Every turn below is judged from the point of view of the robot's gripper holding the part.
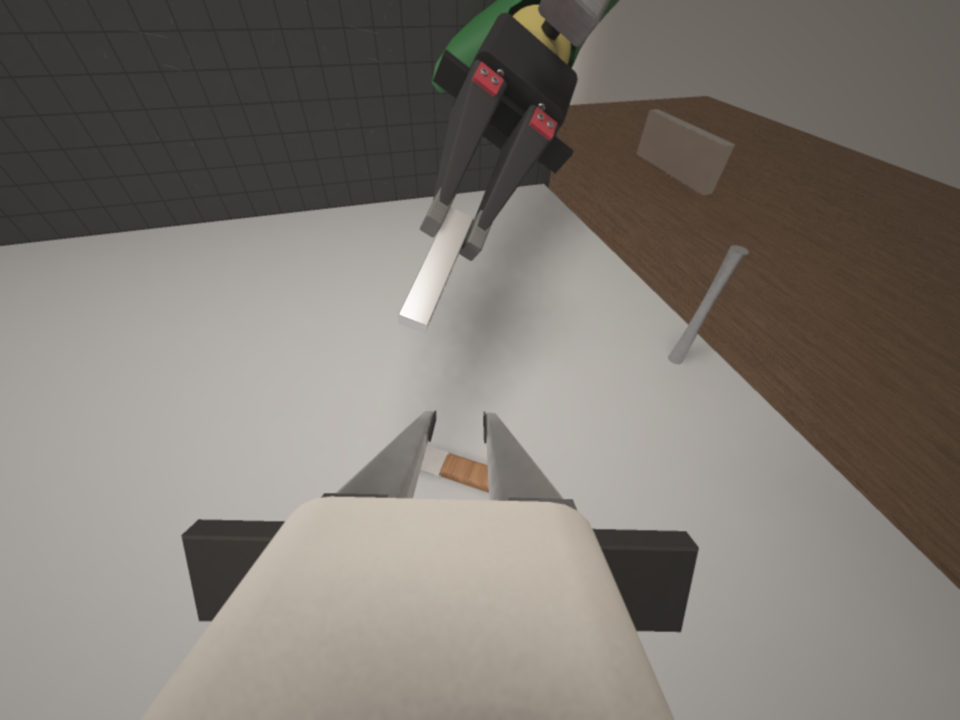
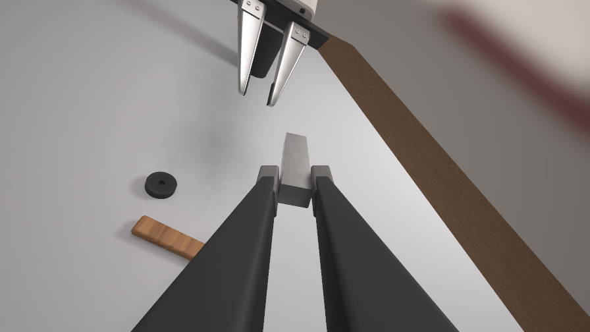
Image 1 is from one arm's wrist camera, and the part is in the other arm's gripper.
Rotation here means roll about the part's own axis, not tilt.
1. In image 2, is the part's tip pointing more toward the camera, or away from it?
away
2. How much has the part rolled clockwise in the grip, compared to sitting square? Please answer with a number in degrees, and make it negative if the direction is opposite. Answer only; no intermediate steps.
12.5
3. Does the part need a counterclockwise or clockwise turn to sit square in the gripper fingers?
counterclockwise
